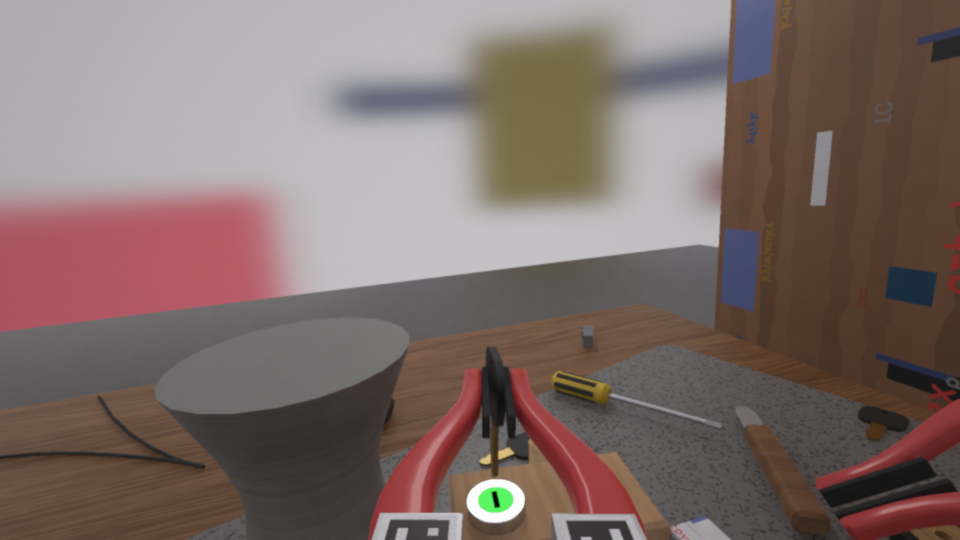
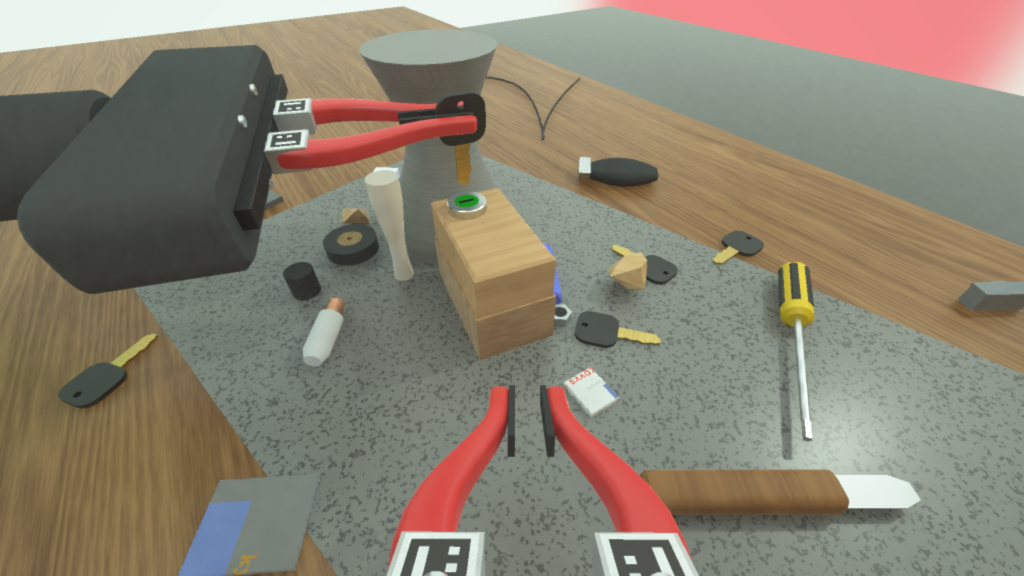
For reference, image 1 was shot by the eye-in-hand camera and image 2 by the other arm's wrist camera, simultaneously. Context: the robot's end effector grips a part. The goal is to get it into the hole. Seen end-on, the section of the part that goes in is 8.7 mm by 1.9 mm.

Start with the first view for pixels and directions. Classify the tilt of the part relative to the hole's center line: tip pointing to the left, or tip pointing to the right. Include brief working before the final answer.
Tip at [493, 475]
50 mm back along its center line: [494, 355]
If it were straight, that would be at [486, 356]
The difference has a component of 8.6 px to the right
At about 2.7 px/mm, that's 8.6 / 2.7 = 3.2 mm
Its top leans asin(3.2 / 50) = 4° that way, so its tip points to the left
Answer: left
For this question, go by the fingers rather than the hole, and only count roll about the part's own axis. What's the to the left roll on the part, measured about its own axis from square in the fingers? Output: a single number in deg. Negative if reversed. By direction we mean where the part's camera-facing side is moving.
-8
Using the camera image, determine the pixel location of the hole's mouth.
[495, 499]
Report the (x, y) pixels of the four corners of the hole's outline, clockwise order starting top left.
[490, 491], [496, 490], [500, 507], [494, 508]
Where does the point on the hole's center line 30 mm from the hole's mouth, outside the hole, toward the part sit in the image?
[491, 431]
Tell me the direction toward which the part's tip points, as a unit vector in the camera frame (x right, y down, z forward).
[0.00, 0.98, 0.18]
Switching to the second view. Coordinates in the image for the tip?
[465, 184]
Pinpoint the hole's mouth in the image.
[466, 200]
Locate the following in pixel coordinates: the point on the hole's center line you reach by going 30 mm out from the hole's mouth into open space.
[462, 152]
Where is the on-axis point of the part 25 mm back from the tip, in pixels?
[462, 143]
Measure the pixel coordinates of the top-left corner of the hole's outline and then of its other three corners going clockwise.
[458, 201], [473, 198], [474, 200], [459, 203]
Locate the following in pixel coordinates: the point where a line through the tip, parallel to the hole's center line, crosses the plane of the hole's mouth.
[466, 200]
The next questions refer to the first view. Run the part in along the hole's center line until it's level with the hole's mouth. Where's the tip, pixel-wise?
[495, 499]
